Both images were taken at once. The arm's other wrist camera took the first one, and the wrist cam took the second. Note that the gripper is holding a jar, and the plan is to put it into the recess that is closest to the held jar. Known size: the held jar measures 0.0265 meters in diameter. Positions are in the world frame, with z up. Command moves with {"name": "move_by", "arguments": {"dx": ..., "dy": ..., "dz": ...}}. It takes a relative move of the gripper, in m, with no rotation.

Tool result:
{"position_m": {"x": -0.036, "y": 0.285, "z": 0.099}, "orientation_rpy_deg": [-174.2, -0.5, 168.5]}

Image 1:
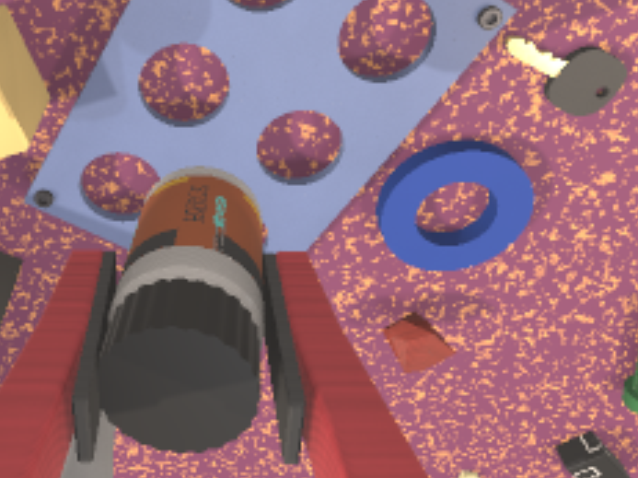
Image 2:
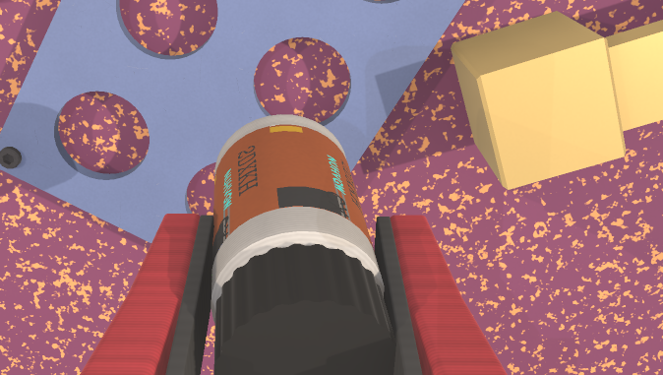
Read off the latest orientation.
[-174.2, -0.5, 168.5]
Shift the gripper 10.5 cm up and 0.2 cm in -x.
{"name": "move_by", "arguments": {"dx": -0.002, "dy": 0.000, "dz": 0.105}}
